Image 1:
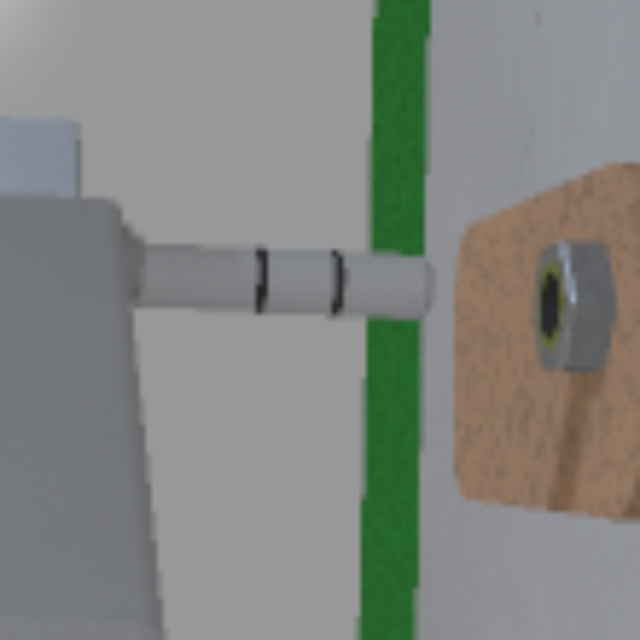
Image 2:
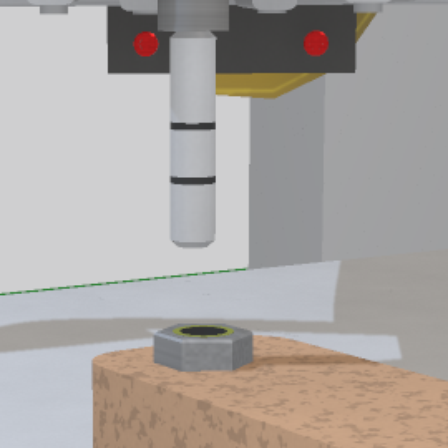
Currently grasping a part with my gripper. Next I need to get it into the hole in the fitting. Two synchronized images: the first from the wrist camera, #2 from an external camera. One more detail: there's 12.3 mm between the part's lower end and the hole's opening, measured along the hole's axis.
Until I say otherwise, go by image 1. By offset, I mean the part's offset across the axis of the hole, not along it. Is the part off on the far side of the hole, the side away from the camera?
No
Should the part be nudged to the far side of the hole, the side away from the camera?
Yes
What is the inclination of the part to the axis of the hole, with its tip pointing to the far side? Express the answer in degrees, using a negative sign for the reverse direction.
0
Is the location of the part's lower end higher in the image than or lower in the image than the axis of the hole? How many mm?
higher, 1.3 mm
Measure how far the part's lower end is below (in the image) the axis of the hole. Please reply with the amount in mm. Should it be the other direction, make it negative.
-1.3
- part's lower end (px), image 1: (429, 288)
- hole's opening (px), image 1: (550, 306)
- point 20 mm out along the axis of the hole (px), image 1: (349, 297)
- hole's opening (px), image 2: (203, 331)
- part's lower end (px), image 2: (192, 245)
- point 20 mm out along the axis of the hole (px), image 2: (203, 191)
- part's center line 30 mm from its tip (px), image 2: (193, 30)
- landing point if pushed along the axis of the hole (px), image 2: (192, 331)
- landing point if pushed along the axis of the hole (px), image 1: (553, 293)
